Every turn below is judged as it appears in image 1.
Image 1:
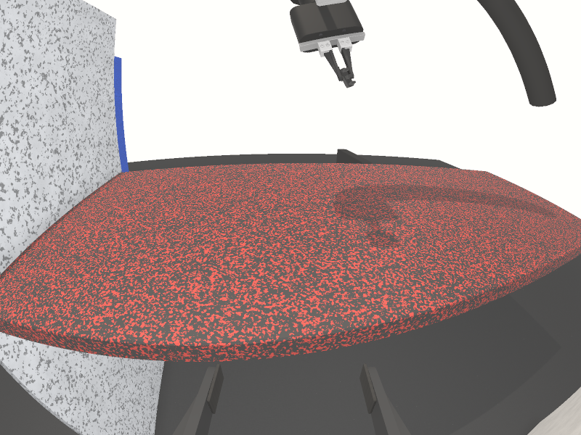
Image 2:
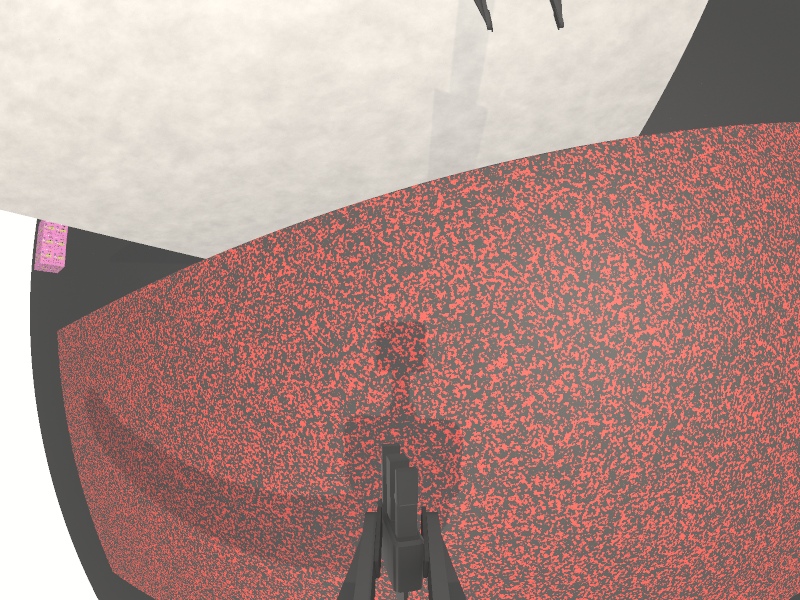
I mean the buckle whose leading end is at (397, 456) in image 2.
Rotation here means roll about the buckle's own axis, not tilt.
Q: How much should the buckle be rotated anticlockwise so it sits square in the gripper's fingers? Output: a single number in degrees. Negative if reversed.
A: -13
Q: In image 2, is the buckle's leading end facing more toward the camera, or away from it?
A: Toward
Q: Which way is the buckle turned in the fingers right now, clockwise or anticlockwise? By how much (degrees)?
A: 13° anticlockwise
